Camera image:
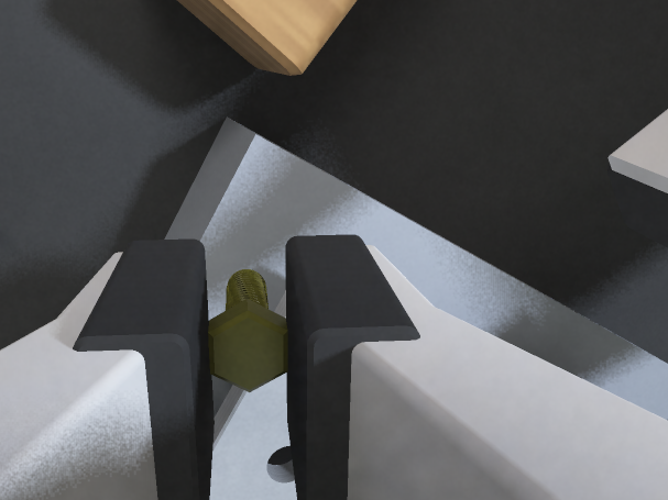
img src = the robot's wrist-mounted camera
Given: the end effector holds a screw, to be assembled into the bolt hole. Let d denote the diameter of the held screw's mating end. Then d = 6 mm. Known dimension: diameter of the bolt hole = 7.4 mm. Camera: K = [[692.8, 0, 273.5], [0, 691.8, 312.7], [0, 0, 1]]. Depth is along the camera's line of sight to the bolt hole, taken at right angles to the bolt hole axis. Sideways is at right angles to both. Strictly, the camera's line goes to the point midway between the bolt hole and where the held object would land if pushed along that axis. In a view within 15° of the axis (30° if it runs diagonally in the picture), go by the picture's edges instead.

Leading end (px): [246, 286]
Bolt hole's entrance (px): [287, 464]
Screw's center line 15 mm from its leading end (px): [247, 325]
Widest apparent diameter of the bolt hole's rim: 44 px
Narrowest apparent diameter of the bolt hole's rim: 35 px
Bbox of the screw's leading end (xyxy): [227, 268, 265, 304]
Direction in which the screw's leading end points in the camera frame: [-0.05, -0.37, 0.93]
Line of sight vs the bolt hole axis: 37°
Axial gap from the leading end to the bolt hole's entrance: 1 mm
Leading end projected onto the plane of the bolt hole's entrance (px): [245, 285]

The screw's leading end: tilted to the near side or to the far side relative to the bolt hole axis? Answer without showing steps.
Far side

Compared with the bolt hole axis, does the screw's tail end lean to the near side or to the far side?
Near side

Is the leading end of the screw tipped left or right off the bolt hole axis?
Right

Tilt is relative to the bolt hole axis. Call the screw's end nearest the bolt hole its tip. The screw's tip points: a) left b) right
b

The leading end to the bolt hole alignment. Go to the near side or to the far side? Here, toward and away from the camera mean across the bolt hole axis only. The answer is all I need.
Far side

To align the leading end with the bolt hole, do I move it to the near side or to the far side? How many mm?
33 mm to the far side
